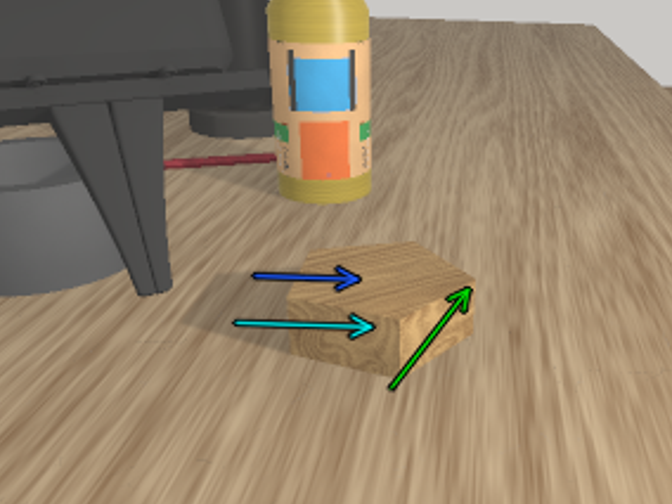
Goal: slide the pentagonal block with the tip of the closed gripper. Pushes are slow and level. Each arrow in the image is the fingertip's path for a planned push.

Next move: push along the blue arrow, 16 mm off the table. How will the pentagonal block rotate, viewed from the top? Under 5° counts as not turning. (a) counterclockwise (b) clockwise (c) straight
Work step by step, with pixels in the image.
The push goes from (255, 276) to (356, 279).
In the image, it goes mostly right.
The center of mass is at (378, 302). Projected to the push's height, it's at (378, 296).
The push's line passes above the center of mass.
Pushing right, above the center of mass, turns it clockwise.
Answer: b
